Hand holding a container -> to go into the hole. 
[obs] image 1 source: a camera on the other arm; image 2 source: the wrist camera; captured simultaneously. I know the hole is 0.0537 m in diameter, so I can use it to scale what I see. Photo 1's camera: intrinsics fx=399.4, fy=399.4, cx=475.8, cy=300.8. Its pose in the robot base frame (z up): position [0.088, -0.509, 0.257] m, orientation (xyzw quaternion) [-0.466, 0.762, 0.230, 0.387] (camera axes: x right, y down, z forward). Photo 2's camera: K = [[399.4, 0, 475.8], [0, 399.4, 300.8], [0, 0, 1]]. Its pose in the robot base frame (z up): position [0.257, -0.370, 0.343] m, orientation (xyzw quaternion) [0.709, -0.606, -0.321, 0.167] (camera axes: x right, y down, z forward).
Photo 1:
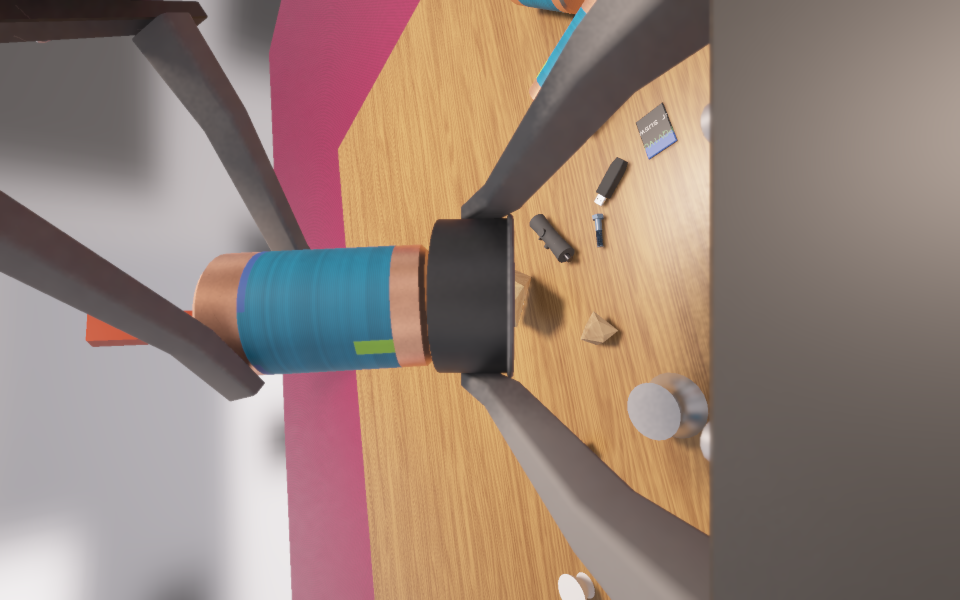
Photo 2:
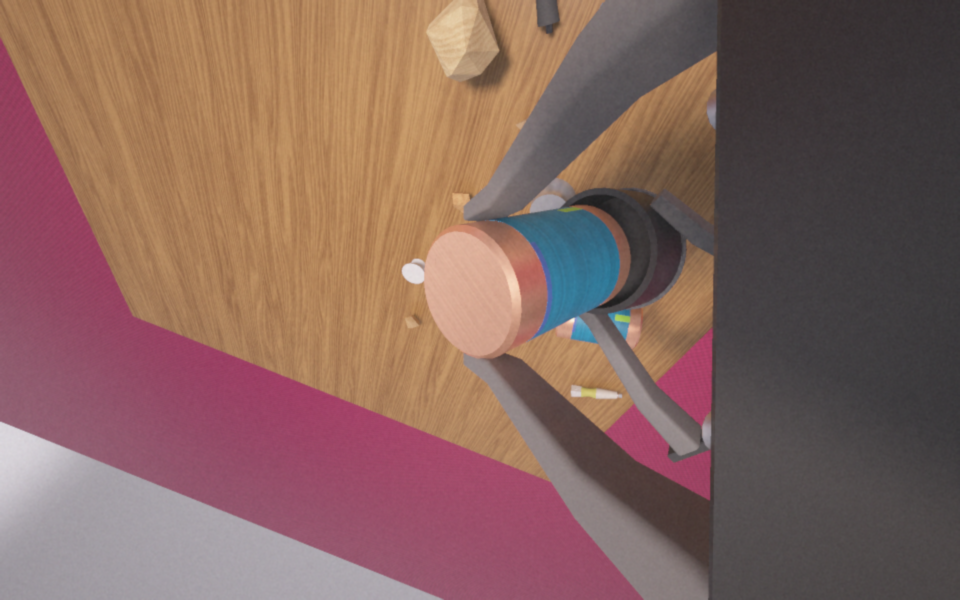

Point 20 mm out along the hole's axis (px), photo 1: (391, 296)
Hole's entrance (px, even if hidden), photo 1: (441, 296)
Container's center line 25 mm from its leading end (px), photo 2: (552, 266)
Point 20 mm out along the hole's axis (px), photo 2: (570, 254)
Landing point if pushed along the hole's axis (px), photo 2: (588, 255)
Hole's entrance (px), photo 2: (594, 252)
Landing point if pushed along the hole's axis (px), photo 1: (441, 304)

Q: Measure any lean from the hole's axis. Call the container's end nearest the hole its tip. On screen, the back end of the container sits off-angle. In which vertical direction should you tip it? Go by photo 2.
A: Up

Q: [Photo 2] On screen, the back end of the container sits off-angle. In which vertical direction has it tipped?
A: Down

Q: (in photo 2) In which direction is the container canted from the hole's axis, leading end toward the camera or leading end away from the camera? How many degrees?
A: 1° away
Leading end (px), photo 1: (430, 304)
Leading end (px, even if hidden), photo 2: (583, 256)

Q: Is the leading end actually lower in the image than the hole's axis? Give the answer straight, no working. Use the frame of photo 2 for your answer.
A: Yes

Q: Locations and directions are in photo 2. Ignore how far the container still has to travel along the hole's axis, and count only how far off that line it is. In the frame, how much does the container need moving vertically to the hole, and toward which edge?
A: 1.3 mm, toward the top edge

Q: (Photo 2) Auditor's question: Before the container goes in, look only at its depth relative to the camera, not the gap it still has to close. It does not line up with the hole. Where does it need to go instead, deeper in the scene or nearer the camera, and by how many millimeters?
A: Nearer the camera, 3.3 mm

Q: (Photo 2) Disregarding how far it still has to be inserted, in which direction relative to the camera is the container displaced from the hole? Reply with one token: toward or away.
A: away
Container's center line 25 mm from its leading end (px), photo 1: (367, 308)

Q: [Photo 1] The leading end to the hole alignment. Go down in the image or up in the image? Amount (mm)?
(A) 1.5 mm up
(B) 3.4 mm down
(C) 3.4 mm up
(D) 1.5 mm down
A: C

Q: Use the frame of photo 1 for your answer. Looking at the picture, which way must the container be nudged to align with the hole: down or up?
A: Up

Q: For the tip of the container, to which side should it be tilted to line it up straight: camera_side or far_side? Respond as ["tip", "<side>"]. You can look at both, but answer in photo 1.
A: ["tip", "camera_side"]

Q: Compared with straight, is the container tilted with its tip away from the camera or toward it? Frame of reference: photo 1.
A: It's tilted with its tip away from the camera.
